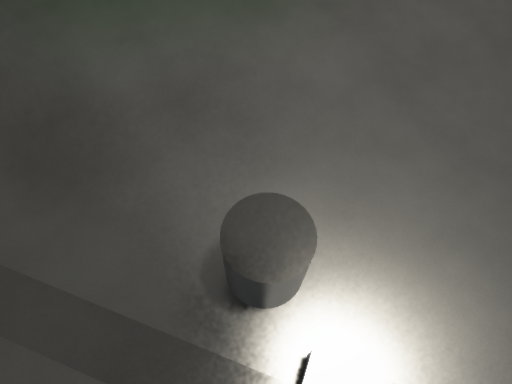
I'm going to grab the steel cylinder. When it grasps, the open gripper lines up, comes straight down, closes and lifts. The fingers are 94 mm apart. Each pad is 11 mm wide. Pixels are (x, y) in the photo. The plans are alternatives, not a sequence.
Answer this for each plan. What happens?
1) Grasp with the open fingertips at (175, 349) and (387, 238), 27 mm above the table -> It slips out as the fingers close.
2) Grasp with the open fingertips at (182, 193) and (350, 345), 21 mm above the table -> It's held firmly, and lifts cleanly.
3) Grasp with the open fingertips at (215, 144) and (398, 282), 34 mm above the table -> It slips out as the fingers close.
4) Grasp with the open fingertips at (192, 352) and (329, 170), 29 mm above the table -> It's held firmly, and lifts cleanly.
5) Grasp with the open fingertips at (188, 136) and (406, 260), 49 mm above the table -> The fingers miss it, and close on air.
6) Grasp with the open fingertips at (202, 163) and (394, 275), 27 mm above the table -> It slips out as the fingers close.
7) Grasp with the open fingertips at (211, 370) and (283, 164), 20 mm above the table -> It's held firmly, and lifts cleanly.
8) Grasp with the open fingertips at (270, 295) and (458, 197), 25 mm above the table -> A finger hits the steel cylinder on the way in.
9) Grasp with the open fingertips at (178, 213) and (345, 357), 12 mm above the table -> A finger hits the wrench on the way in.
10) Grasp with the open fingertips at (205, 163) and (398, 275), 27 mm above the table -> It slips out as the fingers close.
